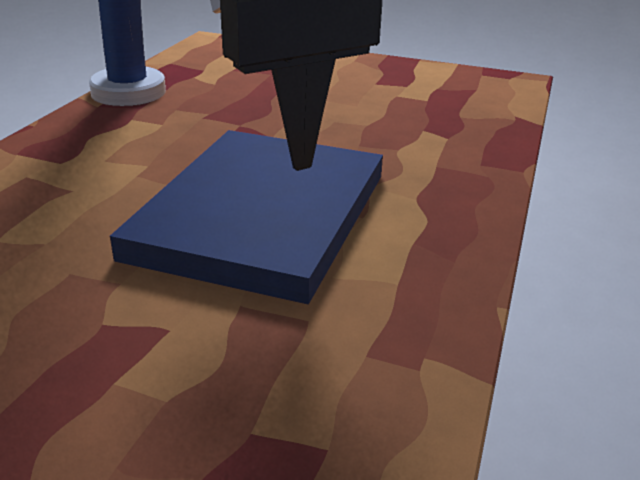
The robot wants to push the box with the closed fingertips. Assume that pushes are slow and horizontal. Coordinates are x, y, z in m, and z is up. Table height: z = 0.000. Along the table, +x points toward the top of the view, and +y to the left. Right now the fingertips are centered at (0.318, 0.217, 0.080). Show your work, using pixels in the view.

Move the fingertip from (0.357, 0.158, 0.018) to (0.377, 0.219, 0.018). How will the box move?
Center of mass: (261, 202)
Path: (373, 215) to (301, 202)
Looking along the push, its line passes 0.002 m right of the center of mass.
That leaves almost no lever to turn it.
Answer: It slides along with almost no turn.
